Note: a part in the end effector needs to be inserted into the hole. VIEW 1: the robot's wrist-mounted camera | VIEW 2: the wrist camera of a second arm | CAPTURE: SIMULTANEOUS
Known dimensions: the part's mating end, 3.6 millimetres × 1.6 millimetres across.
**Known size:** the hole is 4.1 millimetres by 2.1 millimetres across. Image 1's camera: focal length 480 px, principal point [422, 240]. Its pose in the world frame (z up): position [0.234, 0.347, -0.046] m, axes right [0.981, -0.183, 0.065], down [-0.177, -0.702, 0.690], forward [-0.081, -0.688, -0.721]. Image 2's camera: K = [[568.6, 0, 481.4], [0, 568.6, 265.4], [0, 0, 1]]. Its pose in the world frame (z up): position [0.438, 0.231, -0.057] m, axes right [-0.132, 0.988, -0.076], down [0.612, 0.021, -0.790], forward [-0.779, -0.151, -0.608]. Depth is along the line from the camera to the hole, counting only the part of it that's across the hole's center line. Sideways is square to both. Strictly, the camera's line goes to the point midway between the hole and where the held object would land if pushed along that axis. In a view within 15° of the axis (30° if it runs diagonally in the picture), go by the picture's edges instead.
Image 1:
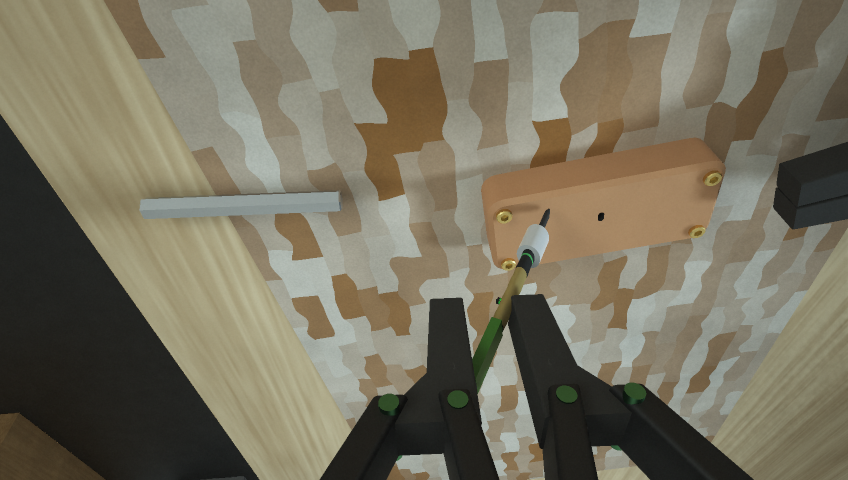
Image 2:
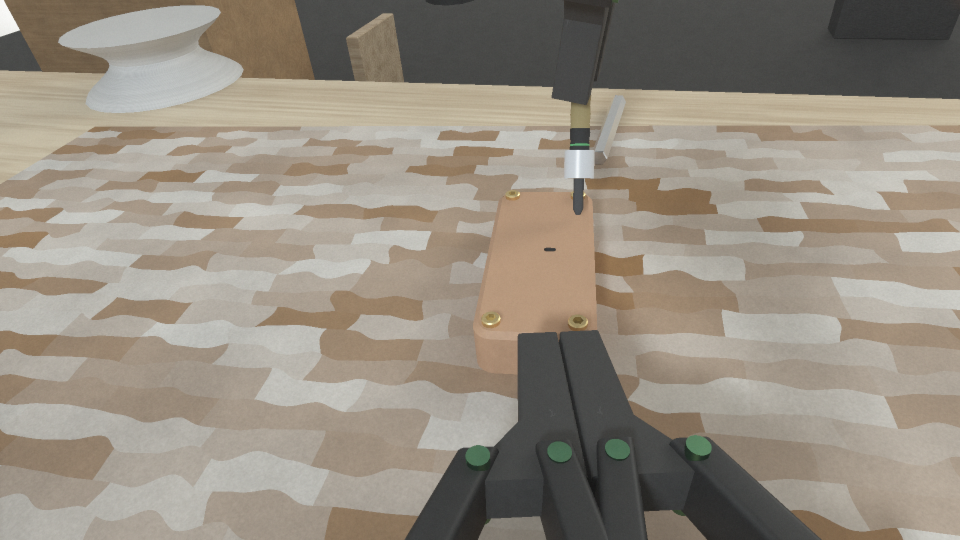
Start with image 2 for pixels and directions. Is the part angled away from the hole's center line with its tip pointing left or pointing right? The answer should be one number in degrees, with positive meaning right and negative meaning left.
0
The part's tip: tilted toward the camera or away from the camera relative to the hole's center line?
toward
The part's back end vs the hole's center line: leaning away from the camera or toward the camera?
away
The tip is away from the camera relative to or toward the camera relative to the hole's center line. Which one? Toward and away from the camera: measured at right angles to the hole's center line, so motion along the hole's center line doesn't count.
away
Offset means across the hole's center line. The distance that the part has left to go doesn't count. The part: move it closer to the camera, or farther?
Closer
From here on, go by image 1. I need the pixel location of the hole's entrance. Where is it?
[601, 216]
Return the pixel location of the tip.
[548, 210]
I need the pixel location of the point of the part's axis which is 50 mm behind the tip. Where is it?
[497, 326]
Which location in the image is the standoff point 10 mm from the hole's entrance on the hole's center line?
[610, 236]
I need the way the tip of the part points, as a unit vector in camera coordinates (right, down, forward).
[0.44, -0.68, 0.58]
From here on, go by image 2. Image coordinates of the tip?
[577, 214]
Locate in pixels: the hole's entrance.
[549, 249]
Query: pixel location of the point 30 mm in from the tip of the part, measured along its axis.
[580, 128]
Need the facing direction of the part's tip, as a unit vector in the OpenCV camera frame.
[0.00, 0.99, 0.13]
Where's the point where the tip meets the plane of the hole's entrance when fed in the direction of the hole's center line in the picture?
[577, 219]
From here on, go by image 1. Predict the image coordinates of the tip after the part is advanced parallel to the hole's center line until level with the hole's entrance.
[547, 207]
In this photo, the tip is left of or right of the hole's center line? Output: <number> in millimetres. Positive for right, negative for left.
-14.8
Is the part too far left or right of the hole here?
left
